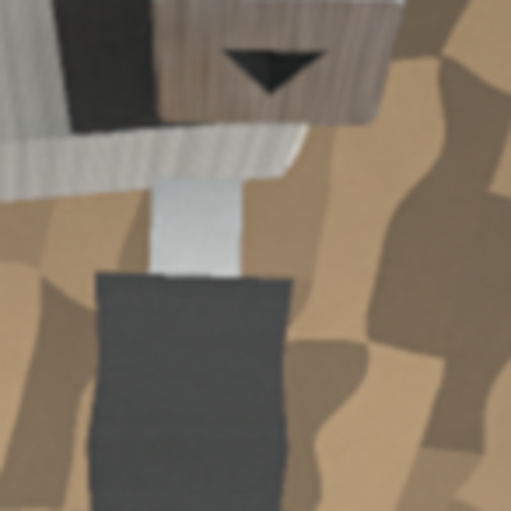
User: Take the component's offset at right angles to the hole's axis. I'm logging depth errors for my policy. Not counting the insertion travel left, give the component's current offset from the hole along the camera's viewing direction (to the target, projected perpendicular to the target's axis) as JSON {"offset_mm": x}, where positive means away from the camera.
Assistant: {"offset_mm": 2.2}
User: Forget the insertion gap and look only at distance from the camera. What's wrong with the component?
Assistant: Too far from the camera.
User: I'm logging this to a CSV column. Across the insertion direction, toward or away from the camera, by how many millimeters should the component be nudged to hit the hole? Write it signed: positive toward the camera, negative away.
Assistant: 2.2
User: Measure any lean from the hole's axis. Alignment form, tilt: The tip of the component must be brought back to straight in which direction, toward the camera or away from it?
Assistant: The tip must be brought back 4.4° away from the camera.
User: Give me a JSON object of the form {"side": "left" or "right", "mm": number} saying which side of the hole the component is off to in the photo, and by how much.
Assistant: {"side": "left", "mm": 7.0}
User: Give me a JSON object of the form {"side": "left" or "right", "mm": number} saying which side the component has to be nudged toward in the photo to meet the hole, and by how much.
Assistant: {"side": "right", "mm": 7.0}
